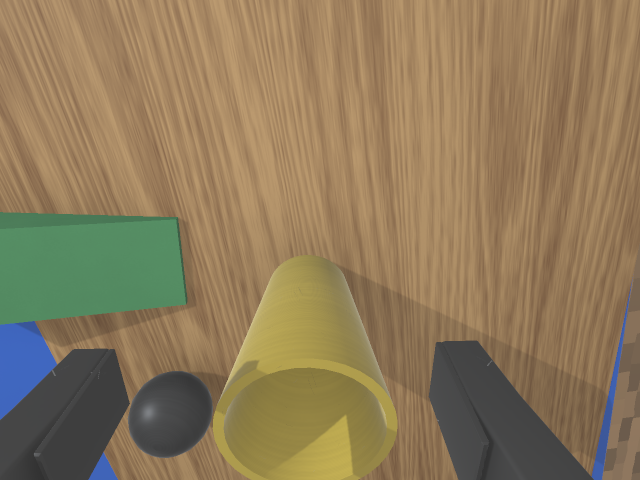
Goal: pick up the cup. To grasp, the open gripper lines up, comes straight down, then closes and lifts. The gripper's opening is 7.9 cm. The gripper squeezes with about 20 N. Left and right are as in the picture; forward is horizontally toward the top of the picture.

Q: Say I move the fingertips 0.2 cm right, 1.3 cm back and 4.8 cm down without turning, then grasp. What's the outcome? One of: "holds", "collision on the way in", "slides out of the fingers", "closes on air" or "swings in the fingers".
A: slides out of the fingers
